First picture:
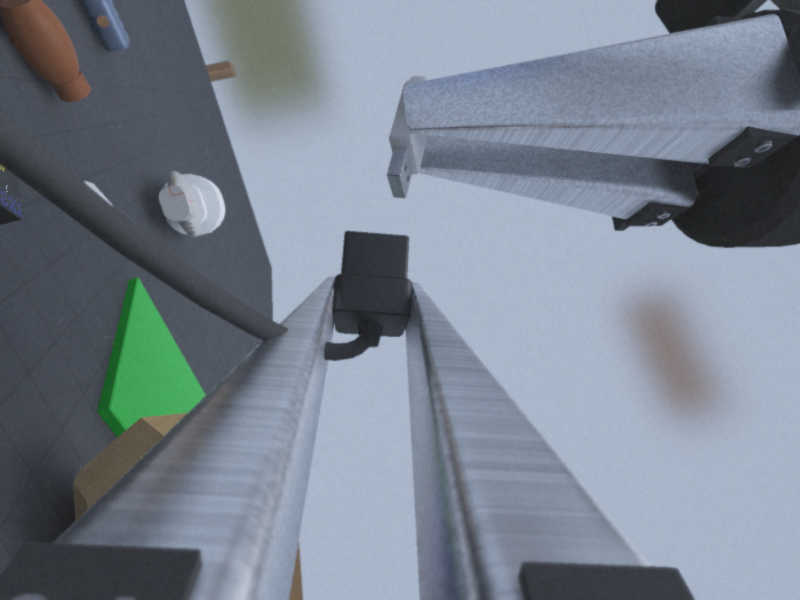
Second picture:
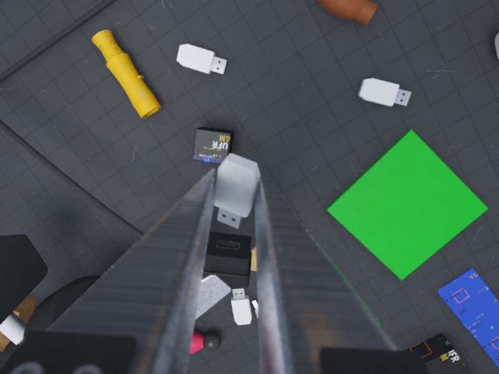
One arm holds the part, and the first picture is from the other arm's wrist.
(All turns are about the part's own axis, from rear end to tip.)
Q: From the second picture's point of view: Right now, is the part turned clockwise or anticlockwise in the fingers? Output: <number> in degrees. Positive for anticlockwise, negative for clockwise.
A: -19
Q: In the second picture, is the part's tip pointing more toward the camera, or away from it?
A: away
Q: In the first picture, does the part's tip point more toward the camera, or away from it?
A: toward
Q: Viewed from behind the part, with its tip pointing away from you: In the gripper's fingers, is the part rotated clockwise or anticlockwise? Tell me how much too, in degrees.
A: 19 deg clockwise
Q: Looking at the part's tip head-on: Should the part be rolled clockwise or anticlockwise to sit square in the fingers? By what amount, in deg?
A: 19 deg clockwise
